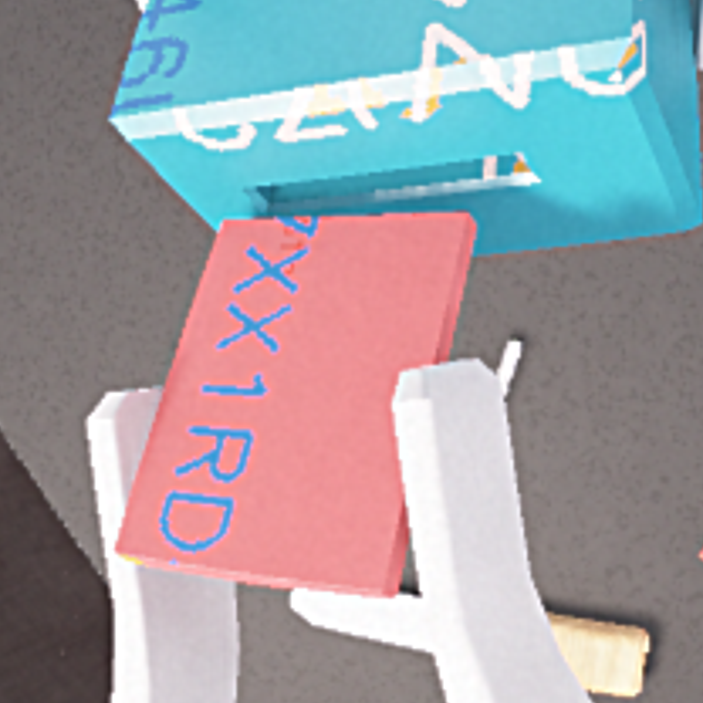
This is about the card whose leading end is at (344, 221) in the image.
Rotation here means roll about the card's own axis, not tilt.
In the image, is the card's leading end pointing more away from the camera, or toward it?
away
